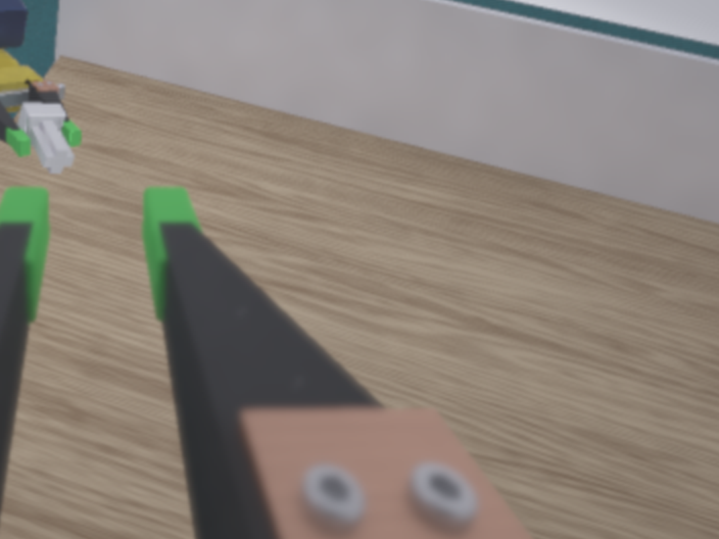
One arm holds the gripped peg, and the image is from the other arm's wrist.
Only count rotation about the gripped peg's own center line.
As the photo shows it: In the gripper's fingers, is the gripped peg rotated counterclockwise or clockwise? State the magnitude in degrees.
clockwise, 7.6°
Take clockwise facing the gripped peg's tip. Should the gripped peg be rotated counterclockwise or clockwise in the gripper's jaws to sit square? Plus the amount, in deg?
counterclockwise, 7.6°
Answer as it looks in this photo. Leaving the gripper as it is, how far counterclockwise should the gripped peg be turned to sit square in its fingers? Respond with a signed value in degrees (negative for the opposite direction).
7.6
